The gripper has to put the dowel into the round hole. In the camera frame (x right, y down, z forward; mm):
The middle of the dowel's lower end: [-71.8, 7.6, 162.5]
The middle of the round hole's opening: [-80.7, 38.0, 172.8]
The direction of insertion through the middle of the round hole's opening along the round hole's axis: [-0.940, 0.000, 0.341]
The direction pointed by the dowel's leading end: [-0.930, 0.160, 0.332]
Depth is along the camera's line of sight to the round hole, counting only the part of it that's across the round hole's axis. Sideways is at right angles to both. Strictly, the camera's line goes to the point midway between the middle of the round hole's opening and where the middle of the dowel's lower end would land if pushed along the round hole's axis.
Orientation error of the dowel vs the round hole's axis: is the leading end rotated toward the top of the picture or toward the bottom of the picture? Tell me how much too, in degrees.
Down, 9.2°
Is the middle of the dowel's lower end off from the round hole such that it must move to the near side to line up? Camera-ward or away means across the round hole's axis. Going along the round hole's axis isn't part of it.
No
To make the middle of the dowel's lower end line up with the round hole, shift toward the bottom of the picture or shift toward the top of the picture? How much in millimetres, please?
Down, 28.8 mm
